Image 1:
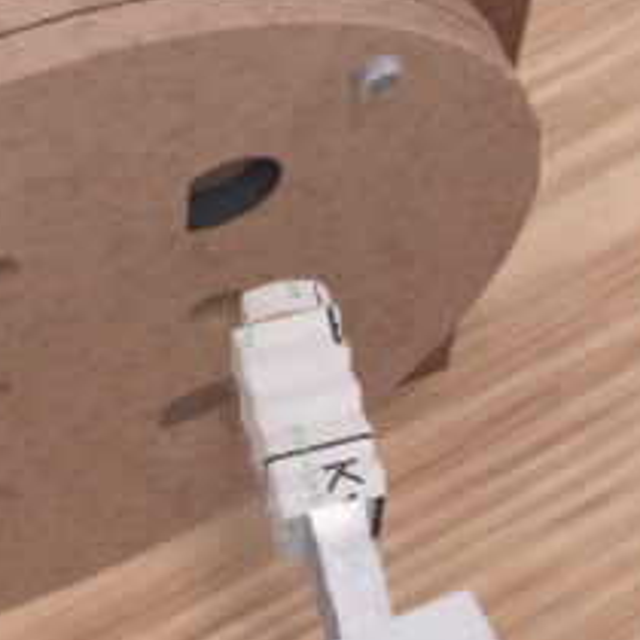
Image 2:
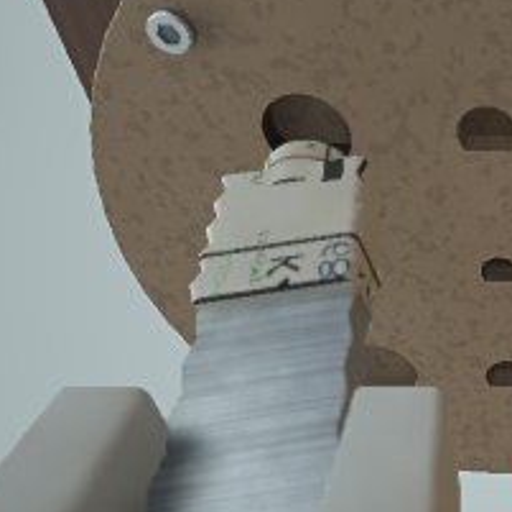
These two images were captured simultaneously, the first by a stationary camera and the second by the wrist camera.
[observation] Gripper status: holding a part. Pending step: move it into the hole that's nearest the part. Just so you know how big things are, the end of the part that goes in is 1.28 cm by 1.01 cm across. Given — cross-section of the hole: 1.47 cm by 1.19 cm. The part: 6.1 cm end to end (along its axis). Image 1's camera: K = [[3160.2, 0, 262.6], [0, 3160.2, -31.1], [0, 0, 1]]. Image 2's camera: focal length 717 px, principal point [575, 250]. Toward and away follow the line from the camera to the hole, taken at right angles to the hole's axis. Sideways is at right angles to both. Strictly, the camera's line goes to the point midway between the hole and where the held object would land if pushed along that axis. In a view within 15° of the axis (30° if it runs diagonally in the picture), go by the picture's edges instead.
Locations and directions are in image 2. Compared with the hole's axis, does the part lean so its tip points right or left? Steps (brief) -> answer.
Tip at [311, 172]
50 mm back along its center line: [257, 488]
If it were straight, that would be at [163, 451]
The difference has a component of 102.6 px right
At about 10.41 px/mm, that's 102.6 / 10.41 = 9.9 mm
Its rear end leans asin(9.9 / 50) = 11° that way, so its tip points left
Answer: Left
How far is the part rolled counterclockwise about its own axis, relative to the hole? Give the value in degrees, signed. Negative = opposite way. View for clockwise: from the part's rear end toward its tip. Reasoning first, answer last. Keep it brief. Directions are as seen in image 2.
Across its tip, its midline runs from [271, 178] to [351, 166]
Matched to the hole, that would run from [270, 175] to [352, 168]
So it's rolled about 5° counterclockwise
Answer: 5
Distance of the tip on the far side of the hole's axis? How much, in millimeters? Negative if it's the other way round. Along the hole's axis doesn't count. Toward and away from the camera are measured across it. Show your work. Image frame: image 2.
Image 2: tip at [311, 172], hole at [307, 134]
Image 1: tip at [271, 301], hole at [224, 194]
Let g be the gap along the axis, d the offset away from image 2's camera, and s the offset to the right in image 2
s ≈ 3.2 mm
In image 2 it looks 4.7 mm out along the axis: 0.58 g + 0.81 d - 0.02 s = 4.7
In image 1 it looks 13.3 mm out along the axis: 0.9 g - 0.33 d + 0.28 s = 13.3
Solving: g = 12.6 mm, d = -3.2 mm
Answer: -3.2
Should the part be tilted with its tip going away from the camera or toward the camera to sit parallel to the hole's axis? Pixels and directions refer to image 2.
Away
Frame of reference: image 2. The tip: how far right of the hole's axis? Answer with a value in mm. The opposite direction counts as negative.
3.2
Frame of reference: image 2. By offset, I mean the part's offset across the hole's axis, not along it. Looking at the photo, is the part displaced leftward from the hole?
No
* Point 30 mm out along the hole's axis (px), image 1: [333, 416]
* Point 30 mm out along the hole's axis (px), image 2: [241, 247]
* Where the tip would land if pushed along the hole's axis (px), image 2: [333, 130]
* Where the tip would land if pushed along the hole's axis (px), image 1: [227, 211]
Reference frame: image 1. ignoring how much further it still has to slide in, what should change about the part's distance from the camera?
make it closer
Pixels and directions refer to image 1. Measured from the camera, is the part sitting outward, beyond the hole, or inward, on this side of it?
Outward
